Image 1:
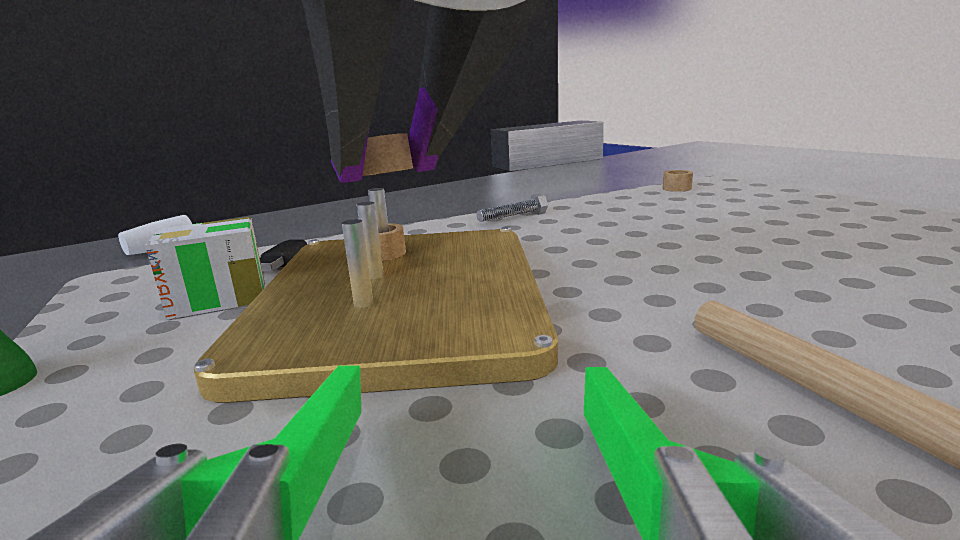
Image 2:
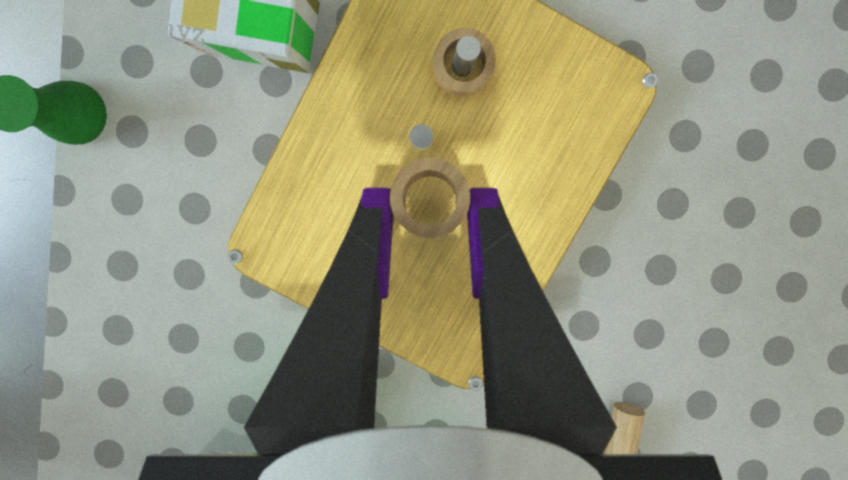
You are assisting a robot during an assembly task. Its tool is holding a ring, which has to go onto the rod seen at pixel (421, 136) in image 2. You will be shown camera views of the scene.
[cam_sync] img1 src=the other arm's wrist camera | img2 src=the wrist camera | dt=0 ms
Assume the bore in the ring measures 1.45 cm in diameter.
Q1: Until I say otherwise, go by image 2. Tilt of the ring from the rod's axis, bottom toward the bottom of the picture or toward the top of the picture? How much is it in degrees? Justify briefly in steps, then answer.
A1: Bottom at (430, 201)
10 mm back along its center line: (430, 198)
If it were straight, that would be at (430, 204)
The difference has a component of 5.8 px toward the top of the picture
At about 3.72 px/mm, that's 5.8 / 3.72 = 1.6 mm
Its rear end leans asin(1.6 / 10) = 9° that way, so its bottom points toward the bottom of the picture
Answer: 9° down
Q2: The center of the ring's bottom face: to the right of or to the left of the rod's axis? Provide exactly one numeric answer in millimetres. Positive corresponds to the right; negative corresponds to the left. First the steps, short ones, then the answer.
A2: Bottom at (430, 201), rod at (421, 136)
Gap along the axis ≈ 14.5 mm
Pushed straight on, it lands at (430, 198)
Its miss has a component of 9.2 px to the right
Scale that way ≈ 3.21 px/mm
Offset = 9.2 / 3.21 = 2.9 mm
Answer: 2.9
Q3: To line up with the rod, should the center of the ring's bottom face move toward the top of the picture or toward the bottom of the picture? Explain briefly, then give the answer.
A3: Bottom at (430, 201), rod at (421, 136)
Gap along the axis ≈ 14.5 mm
Pushed straight on, it lands at (430, 198)
Its miss has a component of 62.4 px toward the bottom of the picture
Scale that way ≈ 3.23 px/mm
Offset = 62.4 / 3.23 = 19.3 mm
Answer: Up
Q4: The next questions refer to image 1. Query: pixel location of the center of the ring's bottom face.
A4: (385, 172)
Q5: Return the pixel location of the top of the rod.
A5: (365, 203)
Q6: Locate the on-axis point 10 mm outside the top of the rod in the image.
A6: (362, 179)
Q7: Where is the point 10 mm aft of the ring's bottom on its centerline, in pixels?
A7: (380, 145)
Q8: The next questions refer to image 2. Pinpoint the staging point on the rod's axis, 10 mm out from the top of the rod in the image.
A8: (420, 134)
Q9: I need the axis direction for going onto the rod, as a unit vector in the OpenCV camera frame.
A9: [0.00, -0.11, 0.99]
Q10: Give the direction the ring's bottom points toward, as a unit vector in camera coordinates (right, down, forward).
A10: [0.01, 0.05, 1.00]
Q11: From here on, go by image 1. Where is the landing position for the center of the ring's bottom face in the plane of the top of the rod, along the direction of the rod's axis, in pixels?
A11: (389, 210)
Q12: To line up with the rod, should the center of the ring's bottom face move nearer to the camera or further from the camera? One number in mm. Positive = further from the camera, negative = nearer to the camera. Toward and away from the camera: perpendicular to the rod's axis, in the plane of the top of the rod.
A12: 17.3
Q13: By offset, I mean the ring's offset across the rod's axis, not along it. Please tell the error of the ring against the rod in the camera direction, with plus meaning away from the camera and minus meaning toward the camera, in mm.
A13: -17.3 mm
